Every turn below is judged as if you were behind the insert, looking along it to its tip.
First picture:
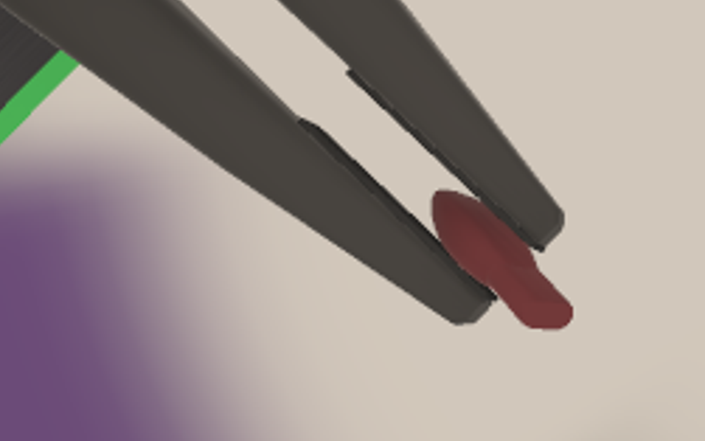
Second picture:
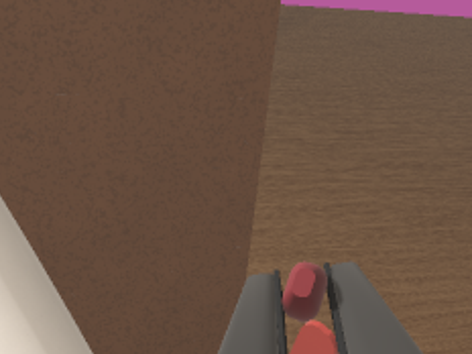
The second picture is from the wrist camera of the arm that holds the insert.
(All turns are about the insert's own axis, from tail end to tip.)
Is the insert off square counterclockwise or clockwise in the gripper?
clockwise
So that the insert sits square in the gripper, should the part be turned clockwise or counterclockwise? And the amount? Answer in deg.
25° counterclockwise
